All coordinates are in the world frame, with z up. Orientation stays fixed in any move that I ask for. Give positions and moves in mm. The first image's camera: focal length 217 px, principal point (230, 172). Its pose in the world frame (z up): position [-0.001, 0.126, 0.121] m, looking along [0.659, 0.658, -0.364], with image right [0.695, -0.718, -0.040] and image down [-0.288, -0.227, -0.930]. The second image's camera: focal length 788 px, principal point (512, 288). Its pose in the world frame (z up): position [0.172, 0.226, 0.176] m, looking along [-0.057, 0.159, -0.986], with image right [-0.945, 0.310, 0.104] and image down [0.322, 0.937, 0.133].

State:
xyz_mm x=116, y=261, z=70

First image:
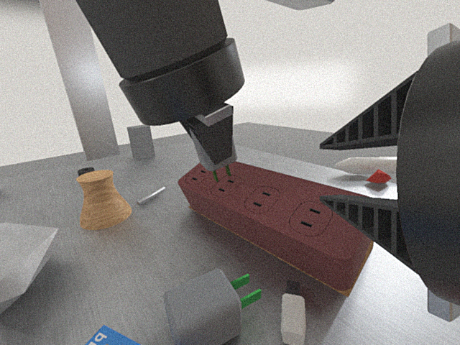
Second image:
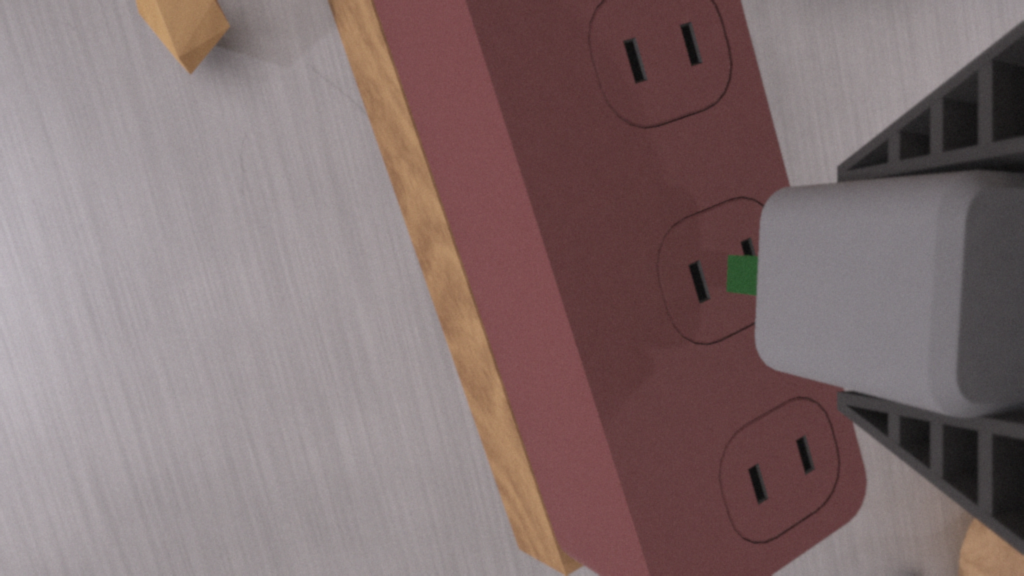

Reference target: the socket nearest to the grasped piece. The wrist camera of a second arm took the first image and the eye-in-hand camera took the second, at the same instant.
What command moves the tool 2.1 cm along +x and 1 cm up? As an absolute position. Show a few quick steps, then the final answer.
Now at x=116, y=261, z=70
Move by x=21, y=0, z=10
x: 116 + 21 = 137
y: 261 + 0 = 261
z: 70 + 10 = 80
Answer: x=137, y=261, z=80
